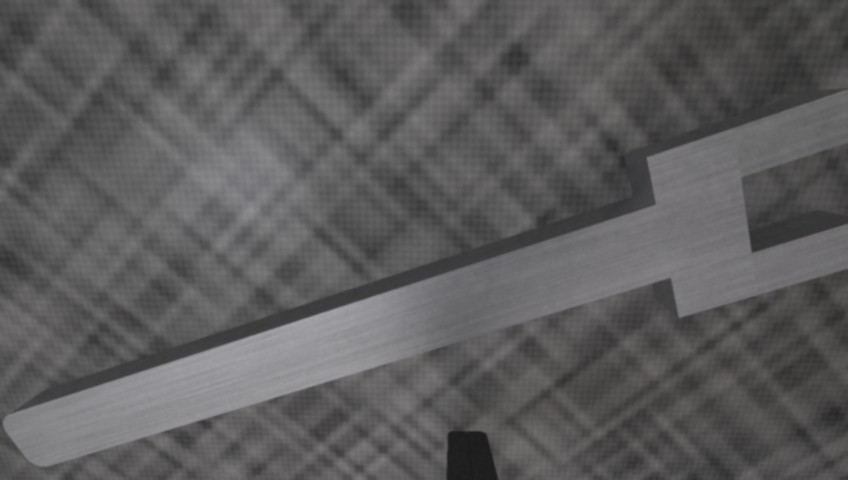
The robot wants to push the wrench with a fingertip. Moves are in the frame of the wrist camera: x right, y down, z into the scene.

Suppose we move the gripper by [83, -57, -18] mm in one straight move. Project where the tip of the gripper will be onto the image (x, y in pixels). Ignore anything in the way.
[811, 242]

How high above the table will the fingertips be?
7 mm

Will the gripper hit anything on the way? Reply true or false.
true
